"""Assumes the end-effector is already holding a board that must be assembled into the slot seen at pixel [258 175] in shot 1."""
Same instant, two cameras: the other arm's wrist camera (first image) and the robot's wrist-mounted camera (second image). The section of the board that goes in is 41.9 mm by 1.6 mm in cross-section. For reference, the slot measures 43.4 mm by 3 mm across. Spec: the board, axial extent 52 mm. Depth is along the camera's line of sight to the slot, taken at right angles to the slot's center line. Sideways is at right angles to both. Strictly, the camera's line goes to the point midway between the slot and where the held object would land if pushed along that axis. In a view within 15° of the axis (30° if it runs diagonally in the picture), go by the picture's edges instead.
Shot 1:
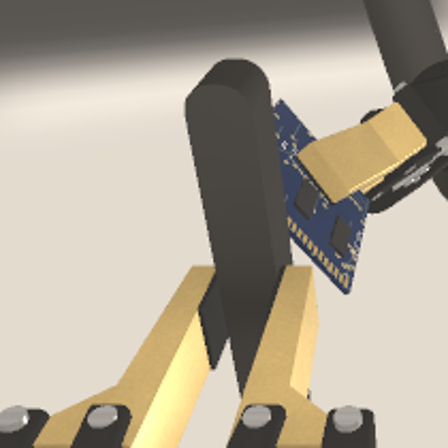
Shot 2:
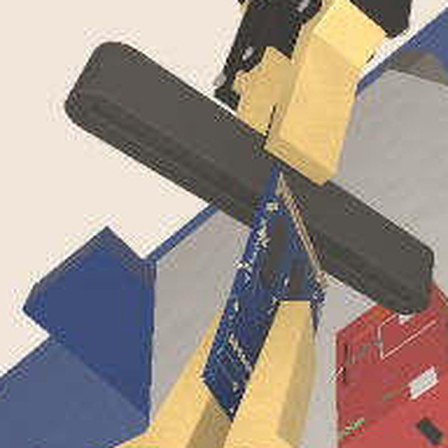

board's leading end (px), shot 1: [292, 236]
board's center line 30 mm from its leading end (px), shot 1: [313, 183]
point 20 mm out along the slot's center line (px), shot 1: [276, 139]
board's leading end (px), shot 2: [302, 229]
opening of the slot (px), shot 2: [347, 264]
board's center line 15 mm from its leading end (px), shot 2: [288, 281]
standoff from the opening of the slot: 2.8 mm
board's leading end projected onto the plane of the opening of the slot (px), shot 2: [304, 220]
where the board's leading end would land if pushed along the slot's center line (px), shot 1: [290, 243]
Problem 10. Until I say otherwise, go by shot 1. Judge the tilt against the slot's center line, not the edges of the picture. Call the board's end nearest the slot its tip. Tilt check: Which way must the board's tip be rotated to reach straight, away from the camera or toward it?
The tip must be rotated 2.0° away from the camera.
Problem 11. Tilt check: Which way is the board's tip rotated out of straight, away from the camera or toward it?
The tip is rotated 2.0° toward the camera.
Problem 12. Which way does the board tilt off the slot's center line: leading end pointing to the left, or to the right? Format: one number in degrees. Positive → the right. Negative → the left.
-1.1
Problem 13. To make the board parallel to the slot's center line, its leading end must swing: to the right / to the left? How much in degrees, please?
right, 1.1 degrees
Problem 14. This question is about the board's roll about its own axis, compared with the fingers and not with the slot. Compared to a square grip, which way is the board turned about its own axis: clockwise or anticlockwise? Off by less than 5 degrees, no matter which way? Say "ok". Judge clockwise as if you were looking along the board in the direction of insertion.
anticlockwise
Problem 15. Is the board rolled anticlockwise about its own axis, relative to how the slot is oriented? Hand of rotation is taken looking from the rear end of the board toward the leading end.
no
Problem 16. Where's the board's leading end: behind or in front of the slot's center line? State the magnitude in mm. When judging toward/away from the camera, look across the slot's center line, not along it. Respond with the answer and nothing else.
behind, 14.0 mm
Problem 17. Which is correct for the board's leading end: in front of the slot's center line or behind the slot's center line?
behind
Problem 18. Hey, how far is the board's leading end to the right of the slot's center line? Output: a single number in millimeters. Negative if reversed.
12.7
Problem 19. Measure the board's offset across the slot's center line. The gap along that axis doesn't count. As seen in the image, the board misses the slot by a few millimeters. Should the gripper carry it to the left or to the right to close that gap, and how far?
To the left, 12.7 mm
